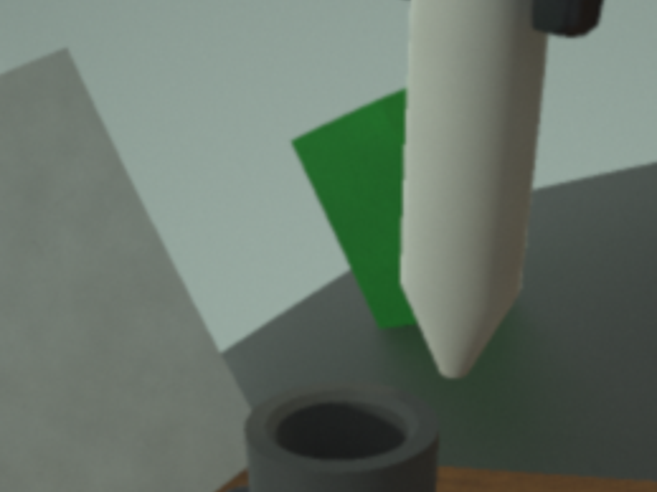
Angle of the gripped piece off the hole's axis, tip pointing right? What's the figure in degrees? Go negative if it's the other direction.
-0.9

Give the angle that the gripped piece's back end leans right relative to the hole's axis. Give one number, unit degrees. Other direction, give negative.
0.9

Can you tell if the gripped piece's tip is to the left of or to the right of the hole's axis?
Right

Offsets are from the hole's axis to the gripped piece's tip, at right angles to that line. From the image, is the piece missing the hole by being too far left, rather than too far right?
No

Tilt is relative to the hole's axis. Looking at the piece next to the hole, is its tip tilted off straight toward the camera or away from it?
Its tip is tilted off away from the camera.

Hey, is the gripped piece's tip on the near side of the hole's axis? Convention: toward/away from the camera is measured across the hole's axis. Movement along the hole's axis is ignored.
No

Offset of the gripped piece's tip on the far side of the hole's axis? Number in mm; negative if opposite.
9.3

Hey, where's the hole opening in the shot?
[341, 422]

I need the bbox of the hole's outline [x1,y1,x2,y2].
[274, 393, 408, 455]

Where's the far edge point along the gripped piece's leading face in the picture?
[453, 362]

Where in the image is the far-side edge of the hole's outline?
[345, 393]

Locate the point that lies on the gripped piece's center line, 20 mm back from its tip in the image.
[465, 223]

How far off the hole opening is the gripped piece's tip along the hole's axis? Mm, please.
2.6 mm

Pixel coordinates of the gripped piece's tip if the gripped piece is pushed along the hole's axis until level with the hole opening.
[452, 389]
